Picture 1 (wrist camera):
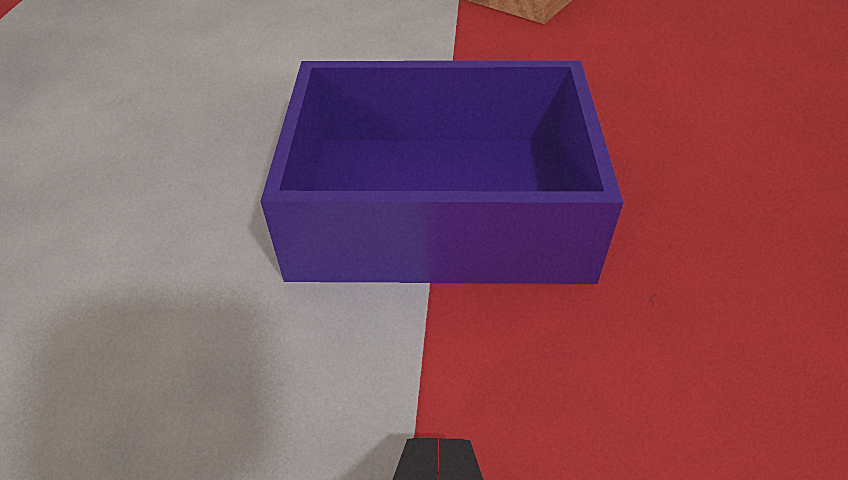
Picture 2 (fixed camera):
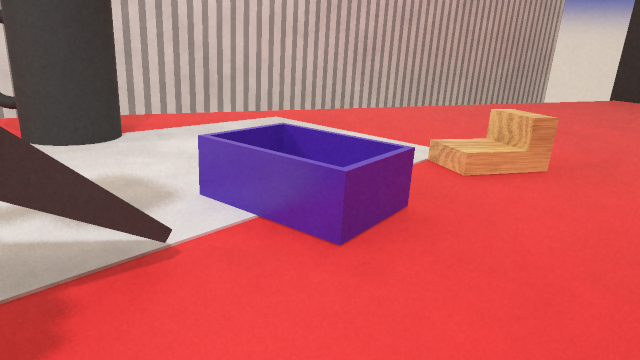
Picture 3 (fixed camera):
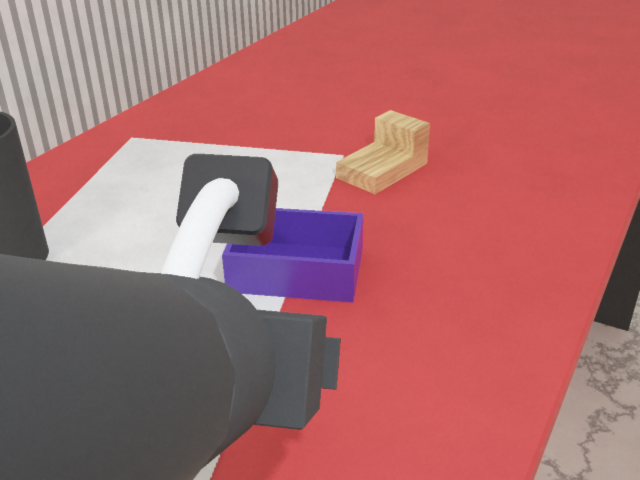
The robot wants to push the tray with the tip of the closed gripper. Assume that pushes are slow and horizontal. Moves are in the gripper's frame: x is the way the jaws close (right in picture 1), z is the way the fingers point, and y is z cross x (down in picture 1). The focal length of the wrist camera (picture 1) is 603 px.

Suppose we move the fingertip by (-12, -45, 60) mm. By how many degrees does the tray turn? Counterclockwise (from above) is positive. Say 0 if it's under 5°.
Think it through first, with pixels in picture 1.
The push goes from (438, 447) to (401, 208).
In picture 1, it goes mostly up.
The center of mass is at (440, 175). Projected to the push's height, it's at (440, 182).
The push's line passes left of the center of mass.
Pushing up, left of the center of mass, turns it clockwise.
Answer: -10
